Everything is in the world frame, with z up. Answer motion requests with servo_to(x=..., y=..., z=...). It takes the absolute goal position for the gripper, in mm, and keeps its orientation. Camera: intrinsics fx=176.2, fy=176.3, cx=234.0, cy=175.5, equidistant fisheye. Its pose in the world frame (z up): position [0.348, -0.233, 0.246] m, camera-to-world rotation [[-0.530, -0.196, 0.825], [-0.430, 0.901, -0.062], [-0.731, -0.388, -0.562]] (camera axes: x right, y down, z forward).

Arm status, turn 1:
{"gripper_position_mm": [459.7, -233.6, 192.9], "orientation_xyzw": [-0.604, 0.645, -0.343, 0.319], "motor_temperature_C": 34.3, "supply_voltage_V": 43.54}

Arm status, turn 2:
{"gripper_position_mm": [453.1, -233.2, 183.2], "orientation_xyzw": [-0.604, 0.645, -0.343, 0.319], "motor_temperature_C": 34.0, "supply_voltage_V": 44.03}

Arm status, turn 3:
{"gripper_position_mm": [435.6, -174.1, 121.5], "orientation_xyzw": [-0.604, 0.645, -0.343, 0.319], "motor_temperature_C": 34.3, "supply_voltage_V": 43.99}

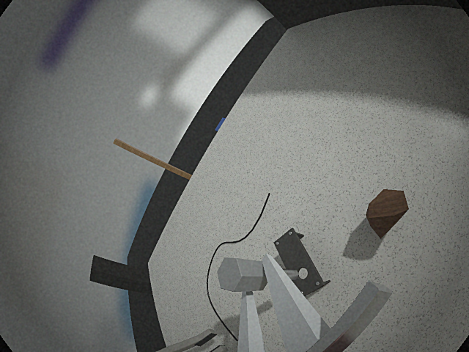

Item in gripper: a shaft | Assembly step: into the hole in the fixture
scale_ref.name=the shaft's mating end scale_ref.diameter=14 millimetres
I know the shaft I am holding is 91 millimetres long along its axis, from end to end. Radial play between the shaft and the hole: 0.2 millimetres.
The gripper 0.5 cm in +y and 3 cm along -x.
servo_to(x=405.6, y=-169.1, z=121.5)
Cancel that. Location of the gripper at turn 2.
[453.1, -233.2, 183.2]
